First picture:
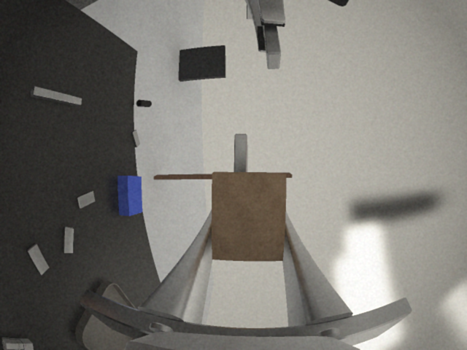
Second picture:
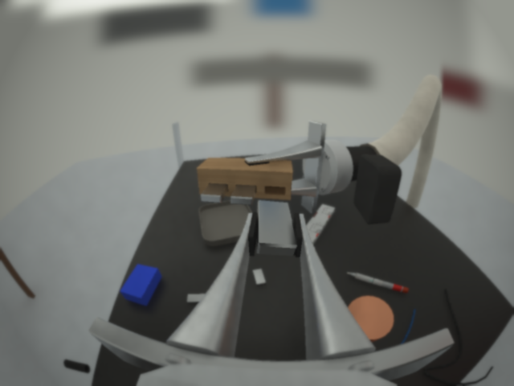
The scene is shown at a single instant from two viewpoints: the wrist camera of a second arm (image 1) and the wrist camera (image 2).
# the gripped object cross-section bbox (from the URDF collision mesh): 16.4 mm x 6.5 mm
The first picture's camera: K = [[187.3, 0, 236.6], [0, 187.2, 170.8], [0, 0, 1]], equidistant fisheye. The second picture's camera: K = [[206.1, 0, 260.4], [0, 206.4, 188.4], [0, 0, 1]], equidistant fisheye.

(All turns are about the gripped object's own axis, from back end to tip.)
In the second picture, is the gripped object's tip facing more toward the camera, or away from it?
away
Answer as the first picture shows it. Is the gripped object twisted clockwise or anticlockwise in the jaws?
anticlockwise
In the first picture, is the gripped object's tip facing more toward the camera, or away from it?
toward
